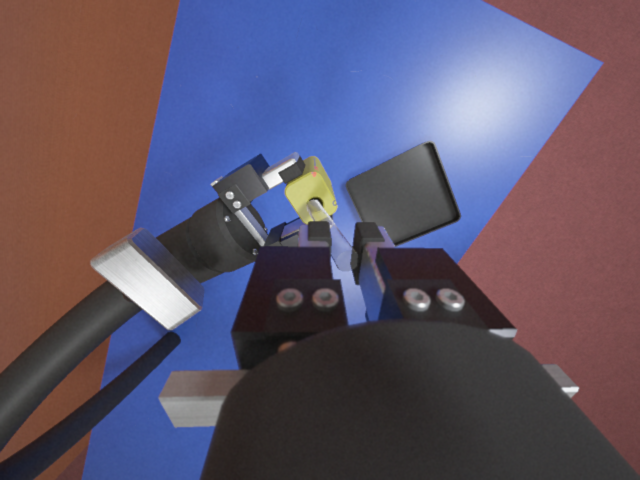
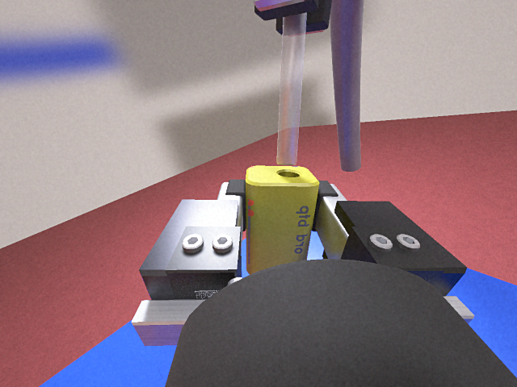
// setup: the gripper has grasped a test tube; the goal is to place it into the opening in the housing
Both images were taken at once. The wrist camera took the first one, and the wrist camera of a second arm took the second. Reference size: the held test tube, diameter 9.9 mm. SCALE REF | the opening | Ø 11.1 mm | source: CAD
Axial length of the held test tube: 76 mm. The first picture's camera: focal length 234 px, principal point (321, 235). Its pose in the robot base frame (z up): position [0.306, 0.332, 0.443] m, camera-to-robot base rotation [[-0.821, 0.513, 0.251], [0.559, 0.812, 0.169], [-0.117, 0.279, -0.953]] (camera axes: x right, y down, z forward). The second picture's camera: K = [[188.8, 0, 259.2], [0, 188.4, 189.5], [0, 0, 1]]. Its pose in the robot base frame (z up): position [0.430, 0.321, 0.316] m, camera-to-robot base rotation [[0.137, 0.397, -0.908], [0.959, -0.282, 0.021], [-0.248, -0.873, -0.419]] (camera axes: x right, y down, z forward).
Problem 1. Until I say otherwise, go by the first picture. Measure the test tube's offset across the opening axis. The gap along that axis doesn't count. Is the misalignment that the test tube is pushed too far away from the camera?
No
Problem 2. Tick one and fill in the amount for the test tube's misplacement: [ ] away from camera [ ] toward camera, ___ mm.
Toward camera, 1 mm
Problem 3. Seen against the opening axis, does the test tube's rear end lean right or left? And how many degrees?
10° right
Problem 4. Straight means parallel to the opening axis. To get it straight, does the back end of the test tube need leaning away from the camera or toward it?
Away from the camera
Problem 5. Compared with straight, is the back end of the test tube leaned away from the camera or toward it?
Toward the camera
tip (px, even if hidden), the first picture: (313, 206)
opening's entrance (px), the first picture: (315, 205)
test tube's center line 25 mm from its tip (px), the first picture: (320, 218)
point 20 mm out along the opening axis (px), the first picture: (316, 217)
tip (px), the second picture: (286, 164)
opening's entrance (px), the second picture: (289, 173)
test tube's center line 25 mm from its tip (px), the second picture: (289, 111)
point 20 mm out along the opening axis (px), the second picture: (292, 132)
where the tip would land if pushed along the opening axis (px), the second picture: (285, 173)
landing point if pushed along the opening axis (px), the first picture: (313, 203)
